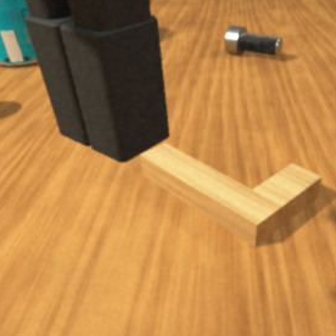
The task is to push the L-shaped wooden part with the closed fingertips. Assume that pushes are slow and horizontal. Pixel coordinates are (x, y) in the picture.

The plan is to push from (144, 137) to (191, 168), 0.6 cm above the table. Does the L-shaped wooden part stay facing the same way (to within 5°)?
Yes.
